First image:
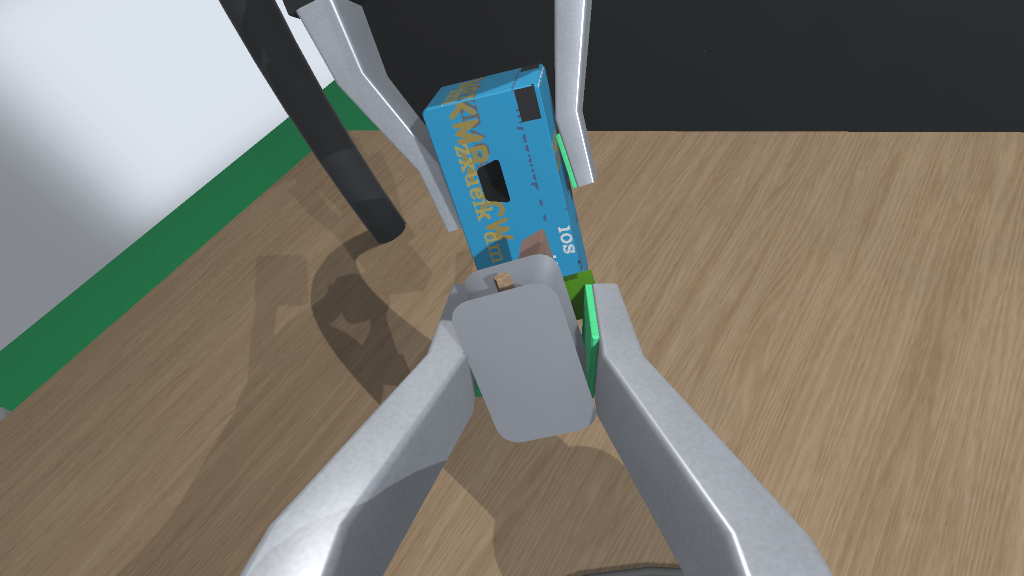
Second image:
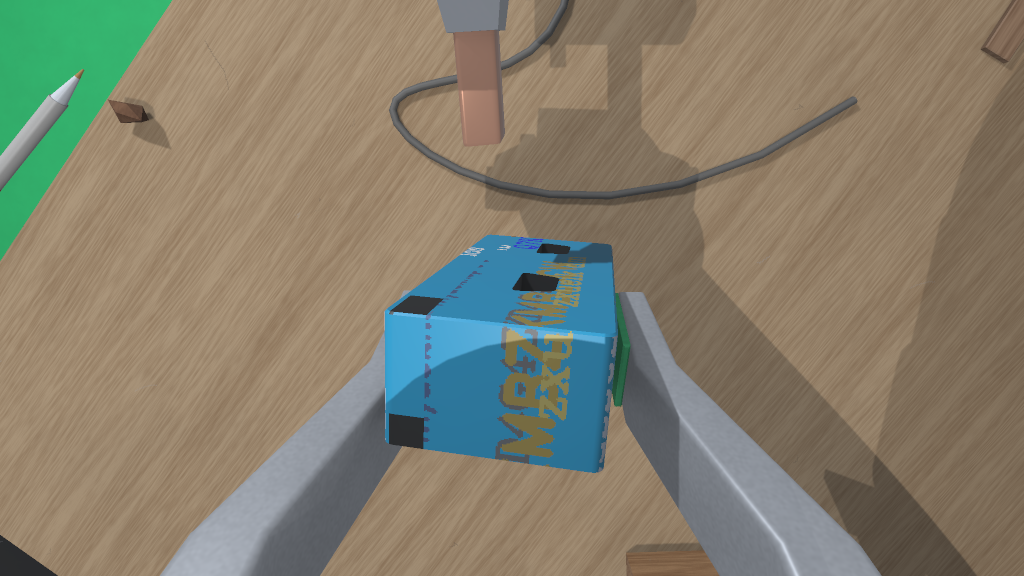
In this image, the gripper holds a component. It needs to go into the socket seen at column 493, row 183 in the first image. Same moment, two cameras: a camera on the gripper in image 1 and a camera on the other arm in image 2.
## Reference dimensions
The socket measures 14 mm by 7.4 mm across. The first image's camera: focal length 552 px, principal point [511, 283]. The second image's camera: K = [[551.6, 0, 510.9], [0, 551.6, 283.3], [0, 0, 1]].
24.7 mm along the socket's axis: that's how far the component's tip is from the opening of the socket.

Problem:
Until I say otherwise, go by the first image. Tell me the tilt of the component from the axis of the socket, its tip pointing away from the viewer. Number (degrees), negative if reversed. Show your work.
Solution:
Tip at [538, 254]
50 mm back along its center line: [527, 352]
If it were straight, that would be at [518, 392]
The difference has a component of 37.3 px toward the viewer
At about 3.76 px/mm, that's 37.3 / 3.76 = 9.9 mm
Its tail end leans asin(9.9 / 50) = 11° that way, so its tip points away from the viewer
=> 11

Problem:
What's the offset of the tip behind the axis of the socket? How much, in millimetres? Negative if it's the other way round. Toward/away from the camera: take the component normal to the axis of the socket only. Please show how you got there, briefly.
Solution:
The first image: tip at [538, 254], socket at [493, 183]
The second image: tip at [485, 140], socket at [537, 282]
Let g be the gap along the axis, d the offset away from the first image's camera, and s the offset to the right in the first image
s ≈ 17.2 mm
In the first image it looks 13.7 mm out along the axis: 0.45 g + 0.89 d - 0.1 s = 13.7
In the second image it looks 27.2 mm out along the axis: 0.97 g + 0.2 d + 0.13 s = 27.2
Solving: g = 24.7 mm, d = 4.8 mm
=> 4.8

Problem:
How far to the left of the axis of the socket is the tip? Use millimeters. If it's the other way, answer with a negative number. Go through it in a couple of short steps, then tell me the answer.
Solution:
Tip at [538, 254], socket at [493, 183]
Gap along the axis ≈ 24.7 mm
Pushed straight in, it lands at [545, 210]
Its miss has a component of 57.2 px to the right
Scale that way ≈ 3.33 px/mm
Offset = 57.2 / 3.33 = 17.2 mm
=> -17.2

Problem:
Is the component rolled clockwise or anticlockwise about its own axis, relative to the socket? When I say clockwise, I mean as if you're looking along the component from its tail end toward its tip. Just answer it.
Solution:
Anticlockwise
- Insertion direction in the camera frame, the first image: [0.12, -0.58, 0.80]
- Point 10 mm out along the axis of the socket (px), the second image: [541, 228]
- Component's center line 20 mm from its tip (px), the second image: [477, 27]
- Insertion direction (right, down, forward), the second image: [-0.05, 0.97, 0.25]
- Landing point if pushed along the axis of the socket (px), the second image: [480, 263]

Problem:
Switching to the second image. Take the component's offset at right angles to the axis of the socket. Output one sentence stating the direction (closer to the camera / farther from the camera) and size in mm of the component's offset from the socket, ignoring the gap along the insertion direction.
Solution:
The component is 13.9 mm farther from the camera.

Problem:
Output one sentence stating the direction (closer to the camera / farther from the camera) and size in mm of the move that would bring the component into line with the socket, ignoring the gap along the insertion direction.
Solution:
Move it 13.9 mm closer to the camera.
